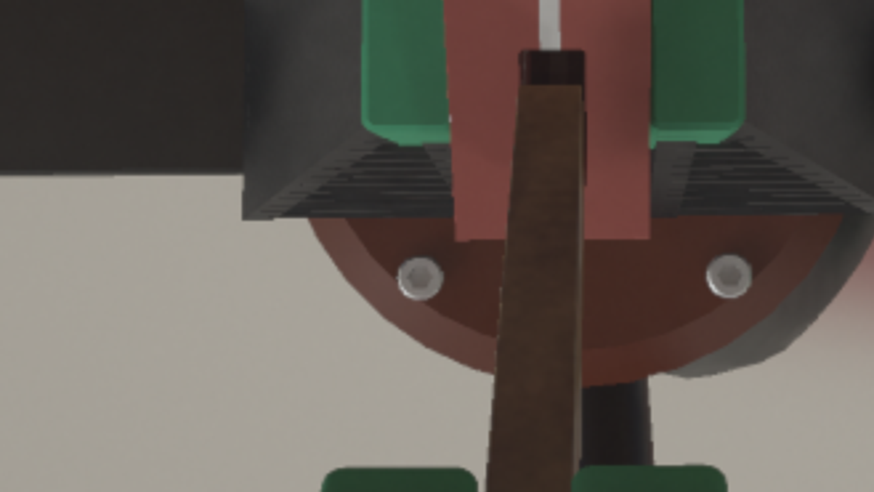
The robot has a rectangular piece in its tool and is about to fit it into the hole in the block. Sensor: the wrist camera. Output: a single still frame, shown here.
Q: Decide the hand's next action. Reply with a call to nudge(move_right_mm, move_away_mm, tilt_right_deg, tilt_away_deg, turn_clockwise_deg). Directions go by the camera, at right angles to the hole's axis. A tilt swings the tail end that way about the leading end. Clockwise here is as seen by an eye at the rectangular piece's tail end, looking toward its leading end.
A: nudge(0.0, 0.0, 0, 0, 0)
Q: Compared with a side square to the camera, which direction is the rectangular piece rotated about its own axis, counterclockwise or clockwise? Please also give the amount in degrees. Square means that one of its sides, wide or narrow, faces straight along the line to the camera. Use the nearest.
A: counterclockwise, 4°
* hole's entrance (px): [553, 120]
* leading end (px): [551, 155]
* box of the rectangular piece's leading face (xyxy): [517, 85, 584, 223]
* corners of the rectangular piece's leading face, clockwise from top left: [517, 85], [582, 85], [584, 222], [522, 223]
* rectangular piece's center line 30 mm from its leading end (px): [537, 447]
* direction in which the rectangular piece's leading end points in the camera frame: [-0.01, -0.47, 0.88]
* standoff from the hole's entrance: 4.7 mm
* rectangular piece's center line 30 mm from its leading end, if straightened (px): [537, 447]
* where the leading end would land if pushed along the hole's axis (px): [553, 120]
